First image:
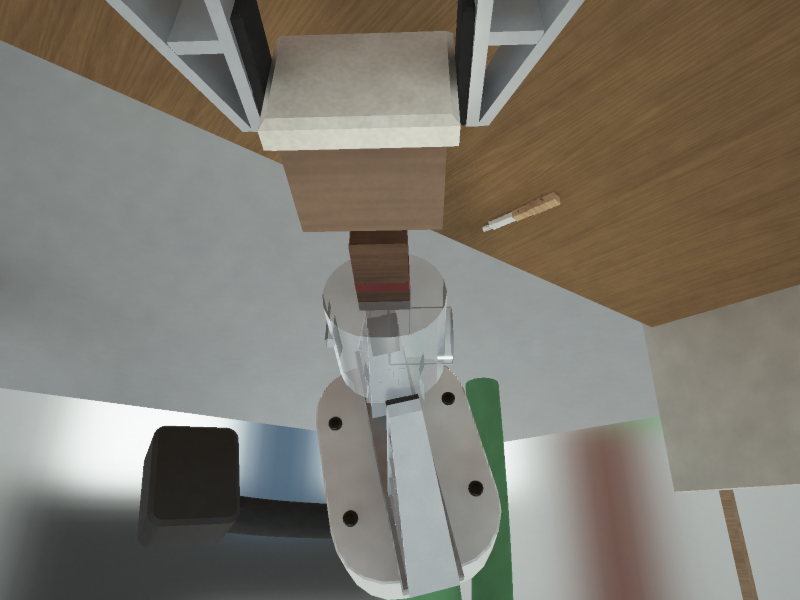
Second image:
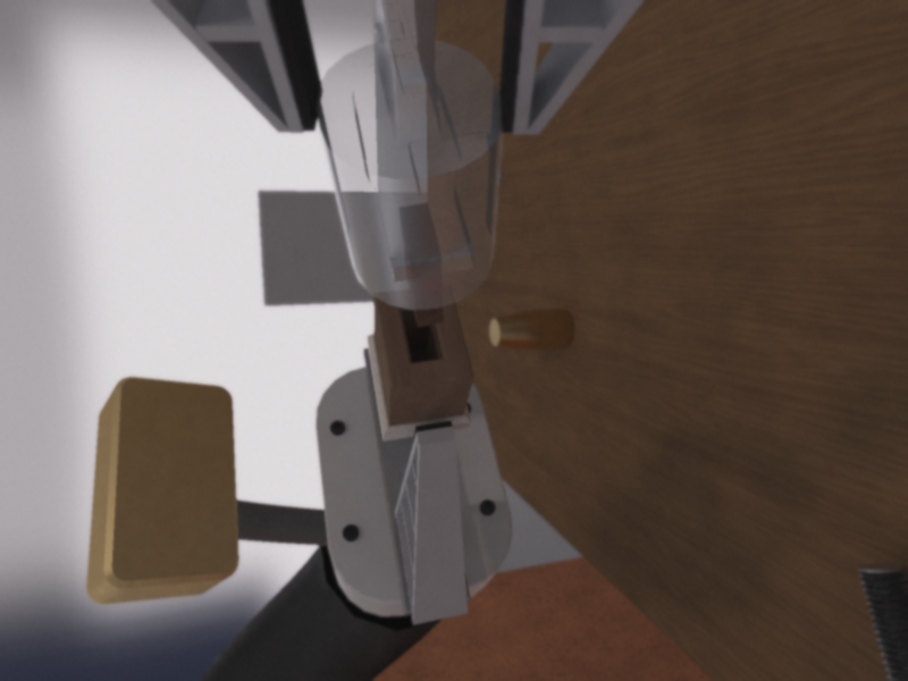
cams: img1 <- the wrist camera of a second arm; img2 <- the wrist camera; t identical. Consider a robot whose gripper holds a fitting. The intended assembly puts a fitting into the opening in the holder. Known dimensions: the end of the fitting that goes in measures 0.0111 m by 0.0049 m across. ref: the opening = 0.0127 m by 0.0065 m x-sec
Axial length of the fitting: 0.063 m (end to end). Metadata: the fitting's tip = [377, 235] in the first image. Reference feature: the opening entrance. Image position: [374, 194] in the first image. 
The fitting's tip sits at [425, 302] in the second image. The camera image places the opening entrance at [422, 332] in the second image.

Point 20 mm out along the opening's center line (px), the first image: [381, 261]
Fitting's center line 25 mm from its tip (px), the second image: [417, 211]
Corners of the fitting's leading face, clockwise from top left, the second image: [408, 281], [432, 277], [442, 322], [418, 327]
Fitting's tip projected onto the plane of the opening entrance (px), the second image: [421, 333]

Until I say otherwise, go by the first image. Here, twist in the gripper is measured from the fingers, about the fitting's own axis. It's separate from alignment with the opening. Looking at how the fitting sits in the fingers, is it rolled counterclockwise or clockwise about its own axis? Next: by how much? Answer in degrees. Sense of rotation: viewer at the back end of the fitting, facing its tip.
13° counterclockwise

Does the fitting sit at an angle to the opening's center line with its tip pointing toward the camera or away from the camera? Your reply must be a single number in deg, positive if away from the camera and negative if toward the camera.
6

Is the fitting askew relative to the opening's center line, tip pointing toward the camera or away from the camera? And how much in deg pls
6° away
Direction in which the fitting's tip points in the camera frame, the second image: [0.01, 0.51, 0.86]
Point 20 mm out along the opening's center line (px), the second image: [428, 273]
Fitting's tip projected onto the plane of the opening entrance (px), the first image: [373, 194]
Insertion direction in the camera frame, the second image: [-0.10, 0.52, 0.85]
